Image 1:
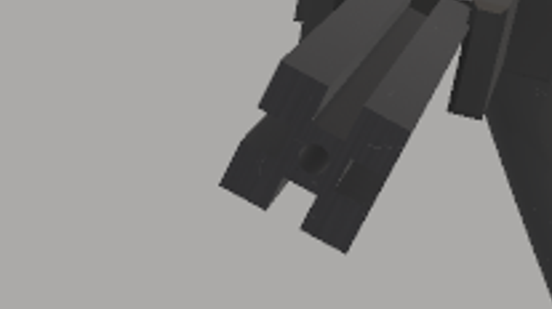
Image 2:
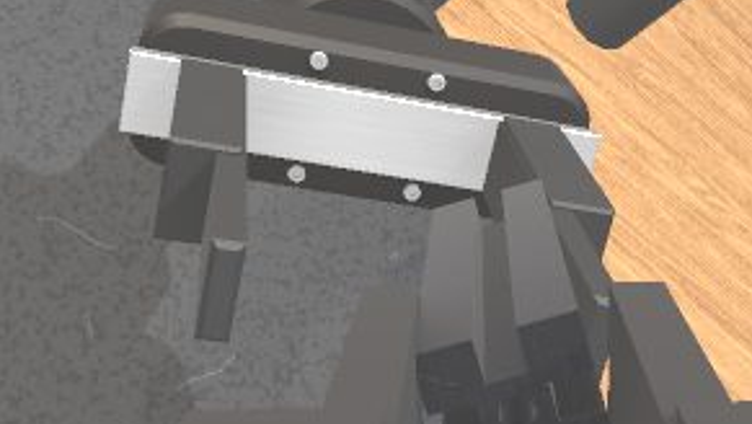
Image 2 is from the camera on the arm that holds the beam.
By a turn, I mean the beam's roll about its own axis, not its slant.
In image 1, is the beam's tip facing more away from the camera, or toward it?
Toward

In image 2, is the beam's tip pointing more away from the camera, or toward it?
Away

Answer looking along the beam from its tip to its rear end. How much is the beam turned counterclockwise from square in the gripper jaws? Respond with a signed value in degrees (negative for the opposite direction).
-15
